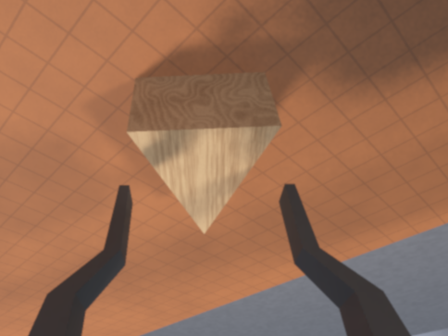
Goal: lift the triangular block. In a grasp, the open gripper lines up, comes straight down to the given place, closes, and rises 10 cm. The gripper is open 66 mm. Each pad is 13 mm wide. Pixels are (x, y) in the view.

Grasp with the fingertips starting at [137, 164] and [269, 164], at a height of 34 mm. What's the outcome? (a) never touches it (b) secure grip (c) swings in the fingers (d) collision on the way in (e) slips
b
